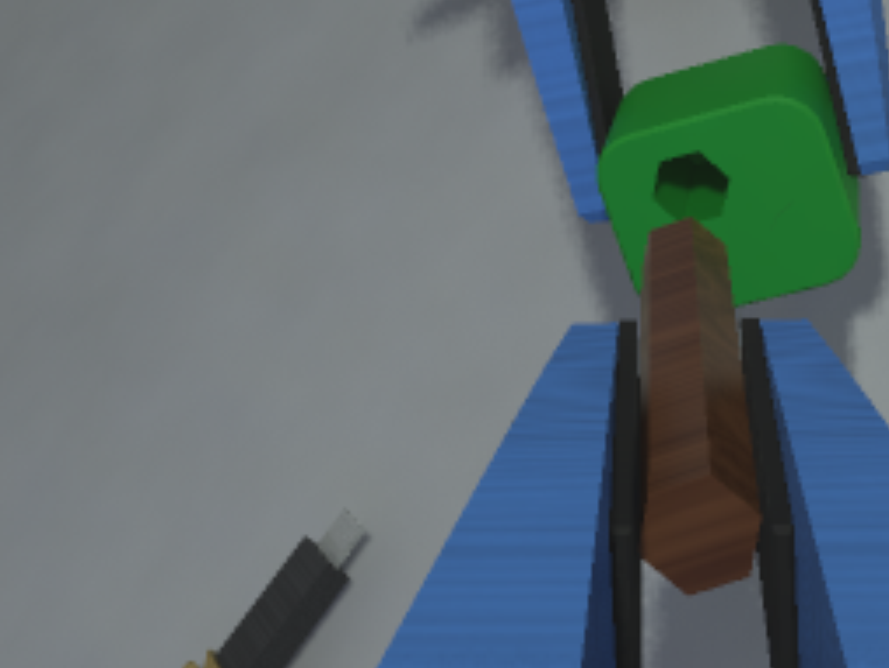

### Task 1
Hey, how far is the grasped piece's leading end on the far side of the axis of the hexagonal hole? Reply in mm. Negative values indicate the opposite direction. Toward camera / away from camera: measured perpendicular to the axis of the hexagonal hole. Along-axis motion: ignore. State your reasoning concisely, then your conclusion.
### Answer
Tip at (683, 258), hexagonal hole at (690, 188)
Gap along the axis ≈ 23.3 mm
Pushed straight in, it lands at (700, 178)
Its miss has a component of 12.5 px towards the camera
Scale that way ≈ 7.49 px/mm
Offset = 12.5 / 7.49 = 1.7 mm
Answer: -1.7

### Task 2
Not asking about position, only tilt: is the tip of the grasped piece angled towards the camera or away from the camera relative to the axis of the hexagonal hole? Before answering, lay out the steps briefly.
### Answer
If it were straight, the grasped piece would be seen about 26° from end-on
It's seen about 21° from end-on
Its back end leans 26 - 21 = 5° towards the camera, so its tip points away from the camera
Answer: Away

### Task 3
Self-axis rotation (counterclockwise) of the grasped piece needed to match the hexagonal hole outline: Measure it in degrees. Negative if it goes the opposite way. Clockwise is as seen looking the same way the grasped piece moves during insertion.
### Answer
-2

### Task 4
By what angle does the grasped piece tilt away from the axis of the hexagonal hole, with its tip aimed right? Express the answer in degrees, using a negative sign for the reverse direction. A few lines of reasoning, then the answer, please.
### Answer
Tip at (683, 258)
50 mm back along its center line: (696, 484)
If it were straight, that would be at (628, 525)
The difference has a component of 57.9 px right
At about 12.6 px/mm, that's 57.9 / 12.6 = 4.6 mm
Its back end leans asin(4.6 / 50) = 5° that way, so its tip points left
Answer: -5
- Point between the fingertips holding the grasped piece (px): (691, 392)
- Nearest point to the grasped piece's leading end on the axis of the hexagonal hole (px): (672, 270)
